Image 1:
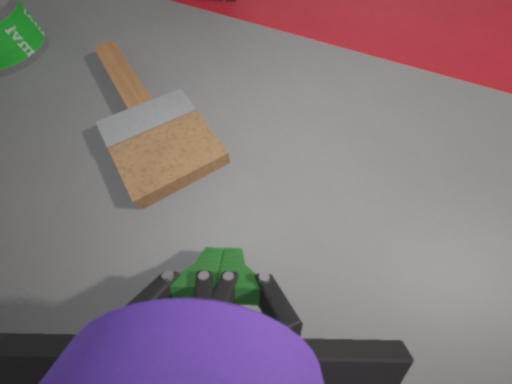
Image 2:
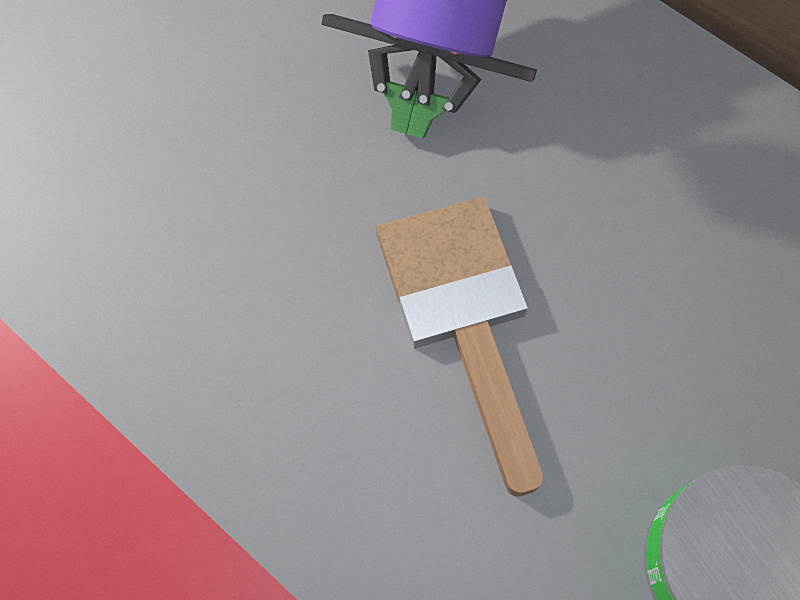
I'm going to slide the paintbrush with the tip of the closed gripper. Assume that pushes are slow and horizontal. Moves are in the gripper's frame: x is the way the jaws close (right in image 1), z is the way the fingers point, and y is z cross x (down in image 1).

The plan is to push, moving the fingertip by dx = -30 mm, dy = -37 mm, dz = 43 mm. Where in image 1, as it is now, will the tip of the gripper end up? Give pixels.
(185, 163)

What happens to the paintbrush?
It slides along with almost no turn.

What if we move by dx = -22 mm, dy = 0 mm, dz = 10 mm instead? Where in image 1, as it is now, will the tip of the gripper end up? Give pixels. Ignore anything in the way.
(187, 242)

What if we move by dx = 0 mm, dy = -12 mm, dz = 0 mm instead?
(223, 236)

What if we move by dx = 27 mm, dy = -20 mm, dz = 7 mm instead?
(276, 217)
